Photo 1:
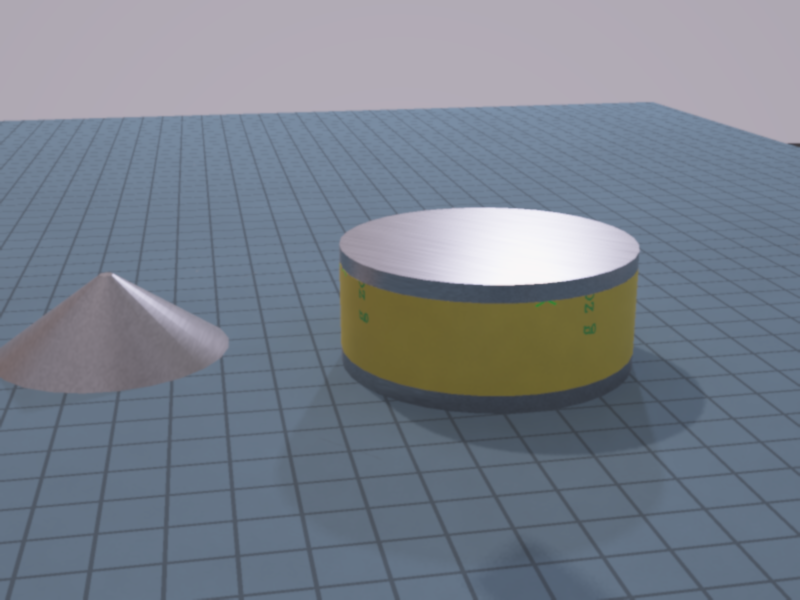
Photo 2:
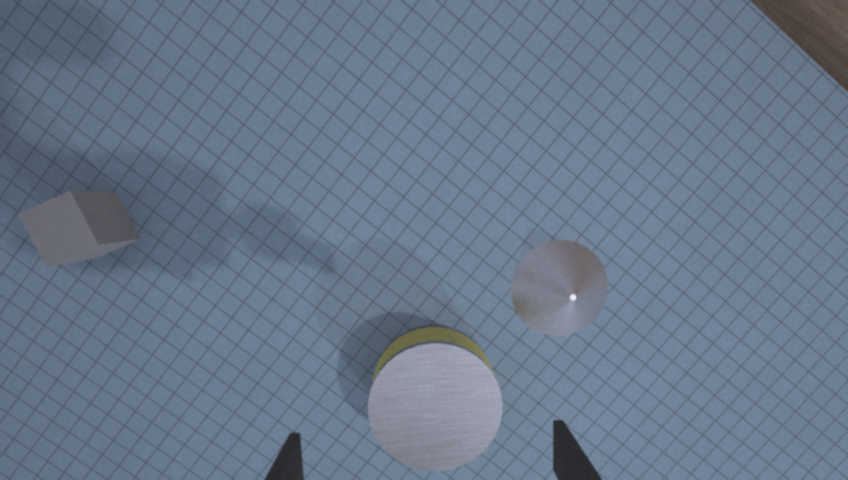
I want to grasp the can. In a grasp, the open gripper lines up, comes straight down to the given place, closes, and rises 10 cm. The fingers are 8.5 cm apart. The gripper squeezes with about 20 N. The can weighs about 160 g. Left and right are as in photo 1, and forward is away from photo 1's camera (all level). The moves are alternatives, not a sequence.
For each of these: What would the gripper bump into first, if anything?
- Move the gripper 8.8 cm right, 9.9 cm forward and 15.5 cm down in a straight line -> The table
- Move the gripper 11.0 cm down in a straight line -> Nothing
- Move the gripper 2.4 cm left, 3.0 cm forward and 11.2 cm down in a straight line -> The can
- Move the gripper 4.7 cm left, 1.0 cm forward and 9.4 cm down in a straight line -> Nothing
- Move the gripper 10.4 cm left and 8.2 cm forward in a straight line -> Nothing
